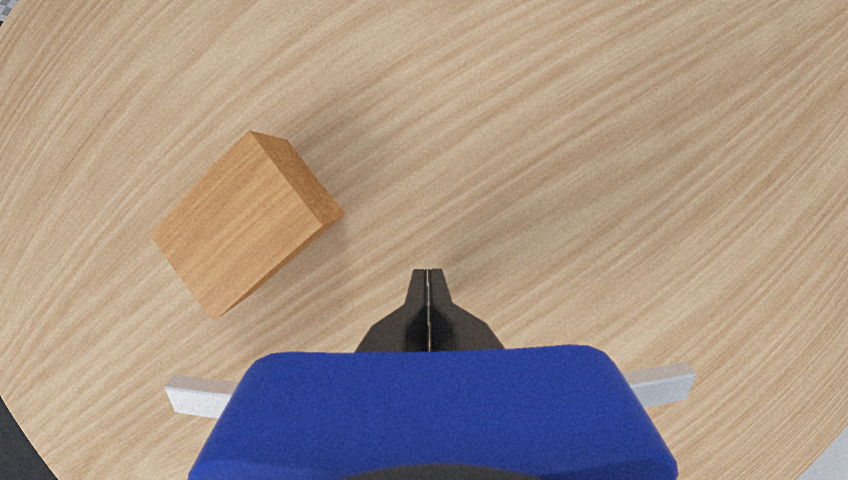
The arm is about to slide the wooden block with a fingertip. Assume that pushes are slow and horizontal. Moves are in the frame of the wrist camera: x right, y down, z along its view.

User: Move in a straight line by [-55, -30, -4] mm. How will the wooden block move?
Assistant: It slides, and turns counterclockwise by about 40° (seen from above).
